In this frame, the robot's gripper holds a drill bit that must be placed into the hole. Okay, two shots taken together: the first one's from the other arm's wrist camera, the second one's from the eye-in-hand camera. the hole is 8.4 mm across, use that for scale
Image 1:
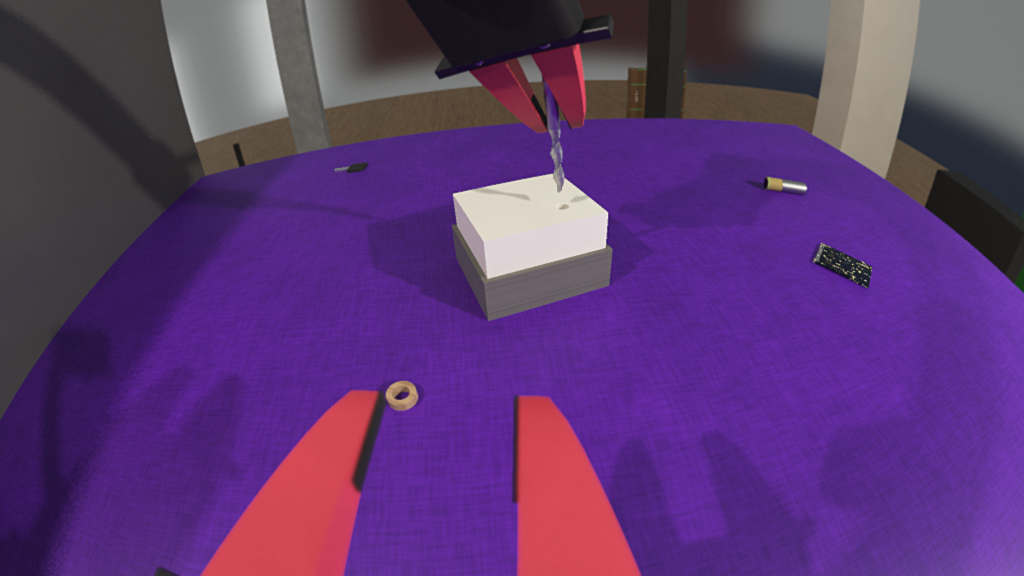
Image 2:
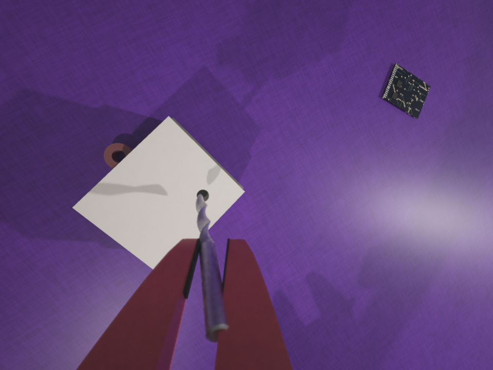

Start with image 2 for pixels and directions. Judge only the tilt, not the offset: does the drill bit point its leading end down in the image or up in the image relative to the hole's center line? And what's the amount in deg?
18° up
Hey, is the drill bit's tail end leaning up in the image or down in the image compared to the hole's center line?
down
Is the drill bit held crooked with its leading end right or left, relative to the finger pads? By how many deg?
15° left
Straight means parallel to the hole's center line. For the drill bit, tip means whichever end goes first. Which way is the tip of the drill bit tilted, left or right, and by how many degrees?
Left, 2 degrees
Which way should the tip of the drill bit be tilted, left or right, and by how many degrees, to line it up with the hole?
Right, 2 degrees
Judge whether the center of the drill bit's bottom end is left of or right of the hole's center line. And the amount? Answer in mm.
1 mm left
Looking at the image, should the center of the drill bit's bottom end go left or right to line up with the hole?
right
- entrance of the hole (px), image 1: x=562, y=206
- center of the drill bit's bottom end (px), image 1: x=559, y=188
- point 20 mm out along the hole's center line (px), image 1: x=562, y=177
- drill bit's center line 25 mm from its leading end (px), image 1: x=556, y=157
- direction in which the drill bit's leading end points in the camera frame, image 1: [0.14, 0.56, 0.81]
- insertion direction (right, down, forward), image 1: [0.05, 0.79, 0.61]
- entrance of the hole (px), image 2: x=202, y=195
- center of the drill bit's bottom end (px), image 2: x=200, y=199
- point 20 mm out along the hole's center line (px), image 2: x=203, y=200
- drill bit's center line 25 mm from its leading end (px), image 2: x=203, y=220
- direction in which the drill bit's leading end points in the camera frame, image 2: [-0.25, -0.39, 0.88]
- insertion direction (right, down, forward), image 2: [-0.22, -0.09, 0.97]
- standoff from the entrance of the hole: 12 mm
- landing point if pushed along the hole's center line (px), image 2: x=200, y=196
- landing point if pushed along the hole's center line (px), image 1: x=559, y=206
